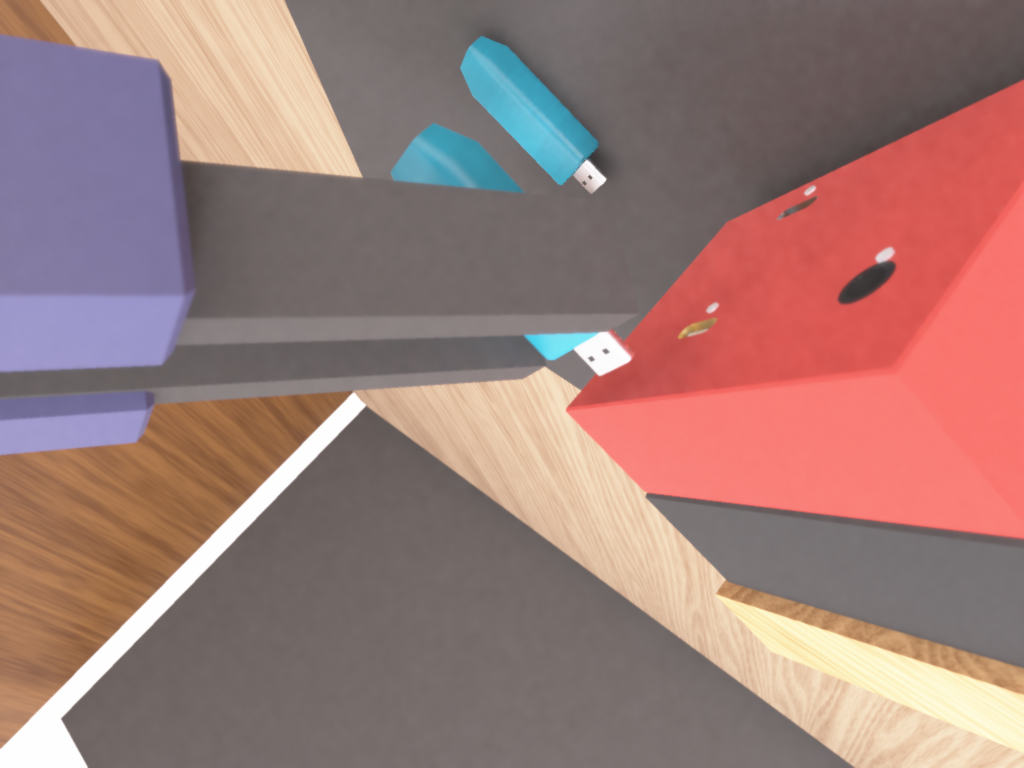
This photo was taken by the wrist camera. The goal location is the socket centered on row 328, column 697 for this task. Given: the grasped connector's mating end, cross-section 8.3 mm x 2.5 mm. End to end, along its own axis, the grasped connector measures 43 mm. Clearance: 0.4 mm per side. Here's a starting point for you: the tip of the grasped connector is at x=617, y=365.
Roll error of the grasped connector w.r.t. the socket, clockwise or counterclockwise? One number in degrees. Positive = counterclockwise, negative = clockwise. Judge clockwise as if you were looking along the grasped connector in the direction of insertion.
17
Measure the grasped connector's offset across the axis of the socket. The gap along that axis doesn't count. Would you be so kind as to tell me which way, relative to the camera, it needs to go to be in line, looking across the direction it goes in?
Away from the camera
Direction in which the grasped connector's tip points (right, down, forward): [0.69, 0.70, 0.18]
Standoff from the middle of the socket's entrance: 5.0 mm
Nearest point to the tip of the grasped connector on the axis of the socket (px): x=675, y=305
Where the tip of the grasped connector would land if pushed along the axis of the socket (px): x=638, y=388
